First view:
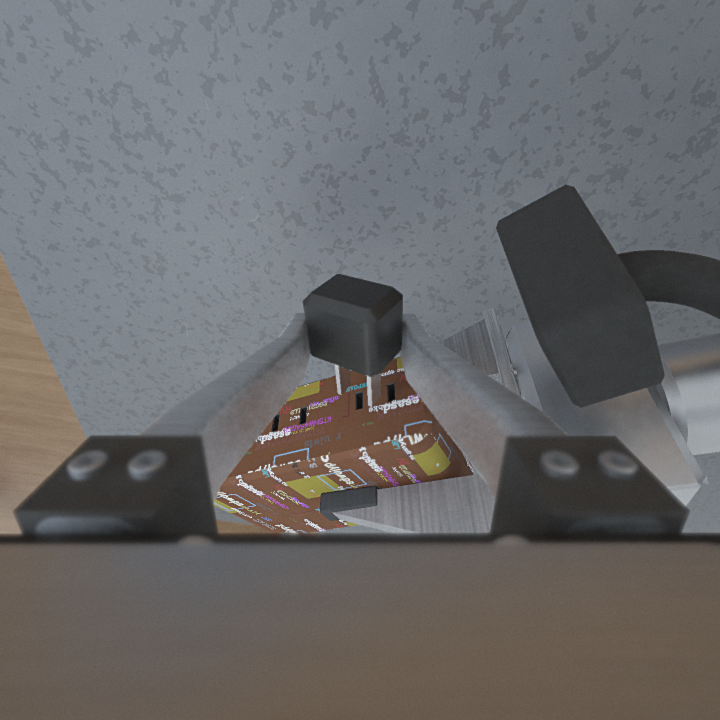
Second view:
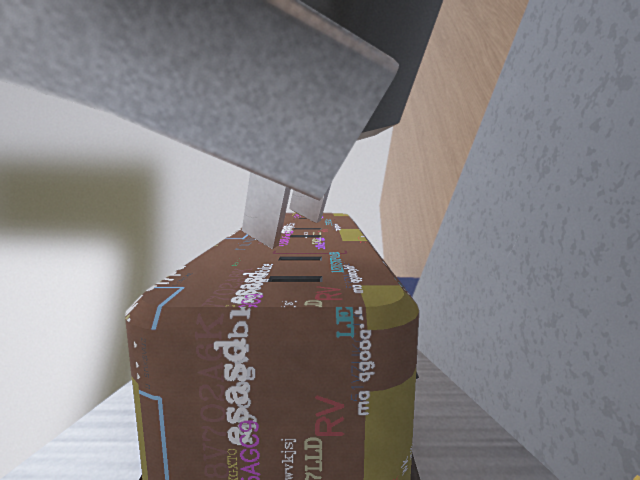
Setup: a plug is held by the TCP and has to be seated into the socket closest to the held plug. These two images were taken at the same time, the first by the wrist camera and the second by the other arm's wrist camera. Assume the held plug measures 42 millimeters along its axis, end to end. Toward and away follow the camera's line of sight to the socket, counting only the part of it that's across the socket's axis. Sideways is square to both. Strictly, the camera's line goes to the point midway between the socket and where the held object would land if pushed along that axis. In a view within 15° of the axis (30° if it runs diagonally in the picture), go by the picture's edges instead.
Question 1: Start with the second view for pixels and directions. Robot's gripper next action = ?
Swing the plug's back end 12 degrees left and 23 degrees to the far side, pivoting on its leading end. Twist it 30 degrees counterclockwise, as seen from its back end. Move the plug 2.3 mm right and 3.6 mm to the near side. Then guide it straight in.

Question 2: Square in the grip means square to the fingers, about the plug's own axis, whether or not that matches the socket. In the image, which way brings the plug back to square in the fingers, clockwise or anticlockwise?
anticlockwise

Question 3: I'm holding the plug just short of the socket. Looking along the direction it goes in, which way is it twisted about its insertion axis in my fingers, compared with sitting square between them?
Clockwise
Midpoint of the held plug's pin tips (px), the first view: (359, 395)
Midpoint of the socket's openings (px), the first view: (374, 396)
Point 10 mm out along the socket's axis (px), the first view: (363, 381)
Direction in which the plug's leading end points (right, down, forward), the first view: [0.05, 0.80, 0.60]
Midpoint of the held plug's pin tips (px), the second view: (283, 227)
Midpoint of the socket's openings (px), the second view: (298, 267)
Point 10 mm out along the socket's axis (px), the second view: (297, 206)
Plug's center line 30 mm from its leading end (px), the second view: (327, 27)
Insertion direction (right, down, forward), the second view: [0.00, 0.98, 0.18]
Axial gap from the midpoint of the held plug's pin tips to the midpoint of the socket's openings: 6.2 mm
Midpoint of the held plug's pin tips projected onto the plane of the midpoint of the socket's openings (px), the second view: (284, 262)
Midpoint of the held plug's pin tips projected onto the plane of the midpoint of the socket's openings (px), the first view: (366, 404)

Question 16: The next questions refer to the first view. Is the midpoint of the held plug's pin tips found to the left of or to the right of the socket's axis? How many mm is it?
Left, 4.2 mm

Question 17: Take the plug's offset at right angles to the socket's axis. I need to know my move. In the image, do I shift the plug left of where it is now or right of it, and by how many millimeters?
Right of it, 4.2 mm

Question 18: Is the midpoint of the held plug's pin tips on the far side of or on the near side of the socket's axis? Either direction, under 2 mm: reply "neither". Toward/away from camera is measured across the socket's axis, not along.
neither

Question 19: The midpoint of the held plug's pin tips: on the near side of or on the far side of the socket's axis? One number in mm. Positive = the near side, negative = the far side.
0.6
